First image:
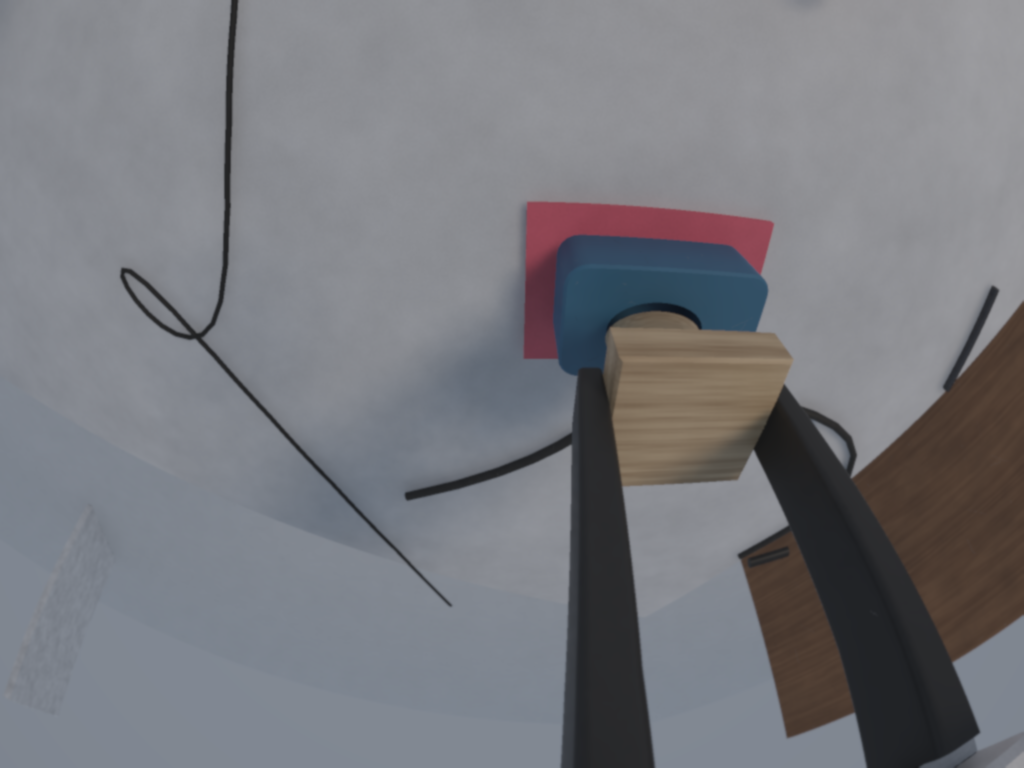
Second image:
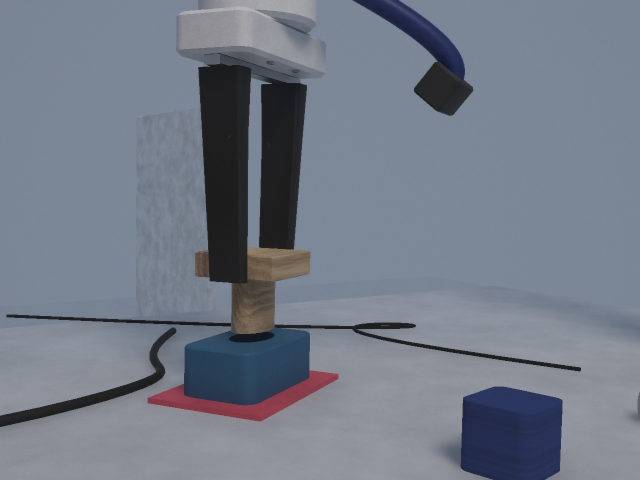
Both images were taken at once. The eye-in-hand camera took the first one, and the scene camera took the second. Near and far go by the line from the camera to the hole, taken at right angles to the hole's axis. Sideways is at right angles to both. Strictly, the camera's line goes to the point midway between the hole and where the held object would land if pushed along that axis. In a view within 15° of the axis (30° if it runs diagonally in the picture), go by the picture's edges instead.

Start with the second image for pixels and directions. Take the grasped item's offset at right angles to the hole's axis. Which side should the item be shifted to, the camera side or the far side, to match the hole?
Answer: The camera side, 1.8 mm.
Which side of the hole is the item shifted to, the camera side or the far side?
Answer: The far side, 1.8 mm.
